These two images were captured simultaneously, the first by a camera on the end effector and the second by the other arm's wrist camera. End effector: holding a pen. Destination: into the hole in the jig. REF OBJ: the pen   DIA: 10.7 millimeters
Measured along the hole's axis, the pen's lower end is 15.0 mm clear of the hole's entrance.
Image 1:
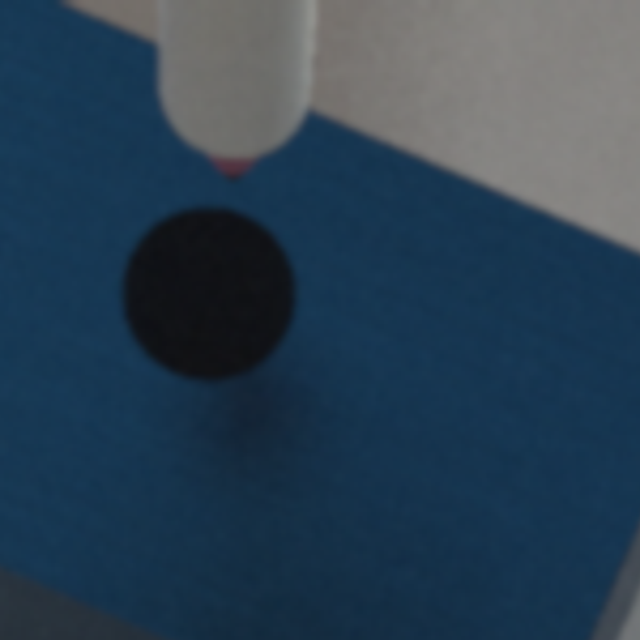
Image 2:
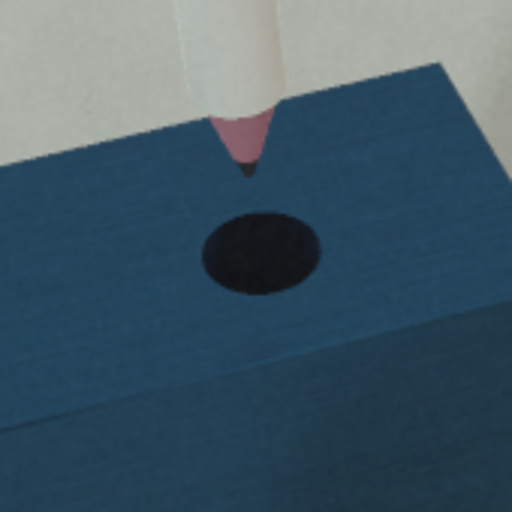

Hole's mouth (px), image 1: [208, 293]
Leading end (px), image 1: [232, 174]
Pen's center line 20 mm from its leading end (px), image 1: [236, 29]
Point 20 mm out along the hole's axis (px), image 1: [199, 169]
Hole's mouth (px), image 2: [261, 252]
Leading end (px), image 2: [249, 174]
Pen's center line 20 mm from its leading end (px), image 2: [230, 33]
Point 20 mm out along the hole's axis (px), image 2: [249, 121]
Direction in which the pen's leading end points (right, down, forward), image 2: [0.08, 0.71, 0.70]
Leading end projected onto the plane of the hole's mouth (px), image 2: [258, 271]
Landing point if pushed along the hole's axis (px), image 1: [237, 267]
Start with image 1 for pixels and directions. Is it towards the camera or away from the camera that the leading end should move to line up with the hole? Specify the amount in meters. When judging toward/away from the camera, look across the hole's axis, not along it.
Towards, 0.0020 m
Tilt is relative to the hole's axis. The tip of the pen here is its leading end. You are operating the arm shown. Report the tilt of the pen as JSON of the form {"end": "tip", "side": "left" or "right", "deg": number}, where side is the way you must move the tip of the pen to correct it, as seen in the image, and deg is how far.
{"end": "tip", "side": "right", "deg": 2}
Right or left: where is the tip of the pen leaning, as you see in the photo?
left
